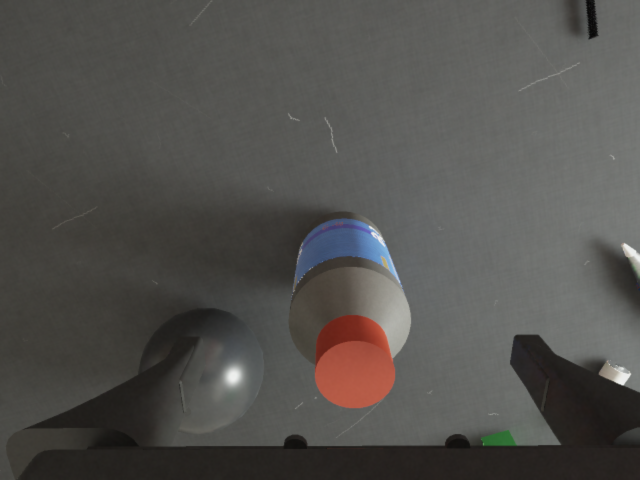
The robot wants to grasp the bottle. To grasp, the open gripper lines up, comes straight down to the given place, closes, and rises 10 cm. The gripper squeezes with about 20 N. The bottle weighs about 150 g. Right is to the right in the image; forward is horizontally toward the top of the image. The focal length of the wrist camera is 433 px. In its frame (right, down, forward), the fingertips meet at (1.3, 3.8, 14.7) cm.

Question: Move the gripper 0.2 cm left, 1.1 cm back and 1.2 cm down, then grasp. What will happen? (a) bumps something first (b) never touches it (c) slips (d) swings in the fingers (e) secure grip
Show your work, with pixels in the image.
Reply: Open fingertips: (209, 358) and (487, 356)
Their height above the table: 10.7 cm
Way in: clear.
The fingers overlap it by 1.1 cm from their tips.
Width at the pads: 2.7 cm
Once gripped, the pads press on it head-on.
Weight: about 150 g
Center of mass: (346, 289), 0.1 cm horizontally from the middle of where it's gripped
The pads can hold that.
Answer: e
